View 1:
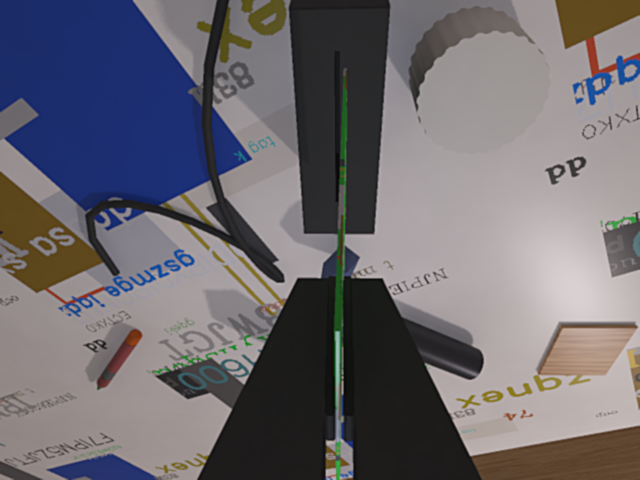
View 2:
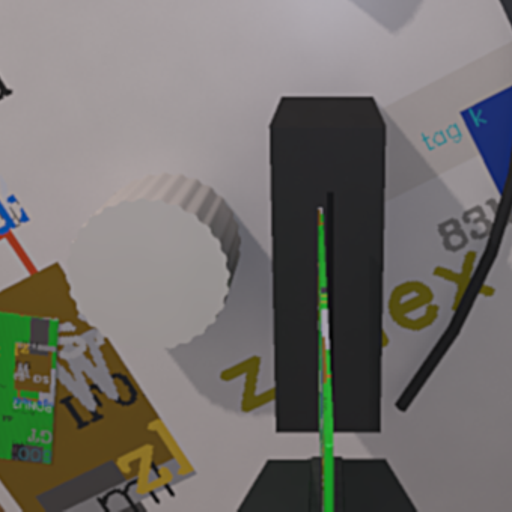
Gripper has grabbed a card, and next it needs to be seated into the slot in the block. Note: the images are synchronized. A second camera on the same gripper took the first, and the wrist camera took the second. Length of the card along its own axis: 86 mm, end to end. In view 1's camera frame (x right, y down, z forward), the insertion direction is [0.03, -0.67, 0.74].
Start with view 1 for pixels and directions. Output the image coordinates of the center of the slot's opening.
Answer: x=337, y=135
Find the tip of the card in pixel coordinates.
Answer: x=344, y=153
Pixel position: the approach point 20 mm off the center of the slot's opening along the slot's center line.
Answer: x=337, y=169
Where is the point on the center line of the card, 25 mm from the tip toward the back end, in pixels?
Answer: x=343, y=204
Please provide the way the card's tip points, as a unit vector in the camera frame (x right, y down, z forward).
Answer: [0.05, -0.68, 0.73]
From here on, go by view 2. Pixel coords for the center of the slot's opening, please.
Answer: x=330, y=296
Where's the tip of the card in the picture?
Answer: x=320, y=318
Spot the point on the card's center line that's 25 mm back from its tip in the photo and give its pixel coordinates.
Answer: x=322, y=373
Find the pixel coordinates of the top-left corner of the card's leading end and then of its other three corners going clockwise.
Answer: x=318, y=213, x=322, y=213, x=322, y=415, x=319, y=415
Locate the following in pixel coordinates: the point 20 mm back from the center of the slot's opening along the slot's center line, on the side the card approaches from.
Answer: x=330, y=335
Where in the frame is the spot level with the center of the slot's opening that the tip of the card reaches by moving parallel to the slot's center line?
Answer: x=321, y=297
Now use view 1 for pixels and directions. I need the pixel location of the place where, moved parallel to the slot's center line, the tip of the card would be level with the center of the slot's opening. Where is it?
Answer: x=344, y=135
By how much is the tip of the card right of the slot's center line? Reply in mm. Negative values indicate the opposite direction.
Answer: +2
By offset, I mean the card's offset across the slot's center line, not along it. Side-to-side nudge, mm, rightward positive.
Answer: -2 mm
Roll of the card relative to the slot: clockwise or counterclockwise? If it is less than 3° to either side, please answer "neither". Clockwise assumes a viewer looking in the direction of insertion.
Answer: neither
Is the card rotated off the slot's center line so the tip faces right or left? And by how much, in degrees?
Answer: 1.1° right
